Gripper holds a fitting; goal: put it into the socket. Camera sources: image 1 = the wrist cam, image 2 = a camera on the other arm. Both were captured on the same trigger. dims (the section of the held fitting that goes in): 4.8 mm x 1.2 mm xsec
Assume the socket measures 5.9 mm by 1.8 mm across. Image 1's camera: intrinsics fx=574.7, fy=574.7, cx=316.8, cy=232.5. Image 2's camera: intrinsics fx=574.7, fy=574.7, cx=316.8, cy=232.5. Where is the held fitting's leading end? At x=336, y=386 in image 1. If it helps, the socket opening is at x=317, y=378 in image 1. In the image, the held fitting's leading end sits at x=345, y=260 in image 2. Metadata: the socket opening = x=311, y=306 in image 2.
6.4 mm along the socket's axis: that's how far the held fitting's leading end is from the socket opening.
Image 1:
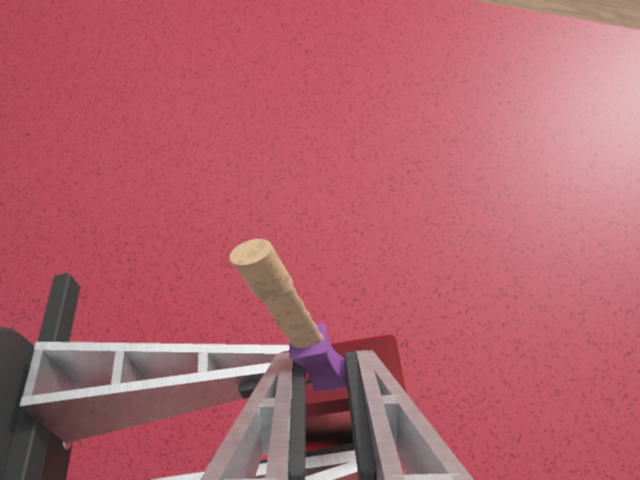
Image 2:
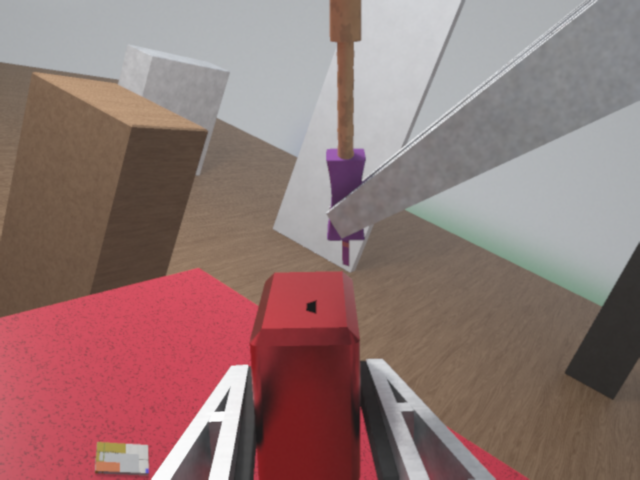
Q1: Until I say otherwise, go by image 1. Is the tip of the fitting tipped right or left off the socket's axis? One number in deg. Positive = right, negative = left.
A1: 6.1

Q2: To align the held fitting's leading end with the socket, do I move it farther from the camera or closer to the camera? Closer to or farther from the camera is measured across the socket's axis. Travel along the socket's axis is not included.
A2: farther
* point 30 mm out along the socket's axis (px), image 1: x=285, y=303
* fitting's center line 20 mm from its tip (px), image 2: x=345, y=150
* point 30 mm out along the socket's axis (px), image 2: x=306, y=130
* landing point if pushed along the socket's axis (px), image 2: x=346, y=294
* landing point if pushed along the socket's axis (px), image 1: x=341, y=400
